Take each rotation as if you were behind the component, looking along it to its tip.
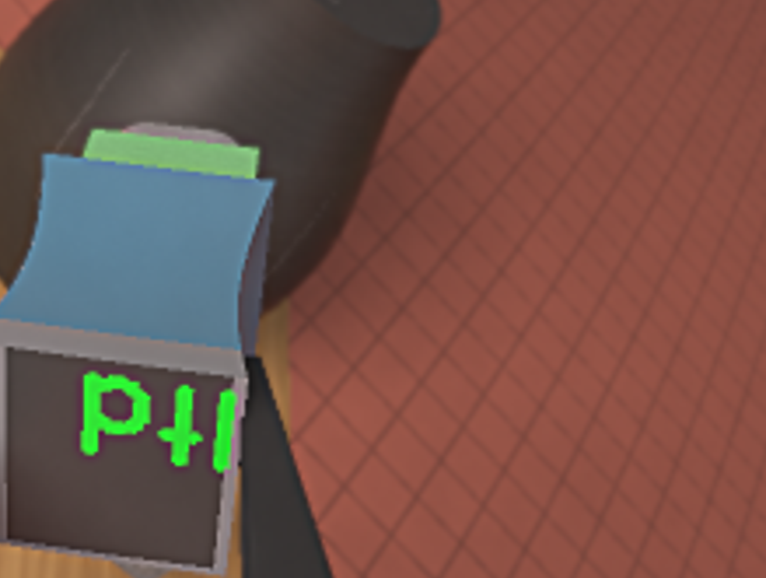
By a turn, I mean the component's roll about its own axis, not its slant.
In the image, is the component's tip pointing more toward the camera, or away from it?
away

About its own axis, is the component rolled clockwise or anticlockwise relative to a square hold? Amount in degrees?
5° clockwise
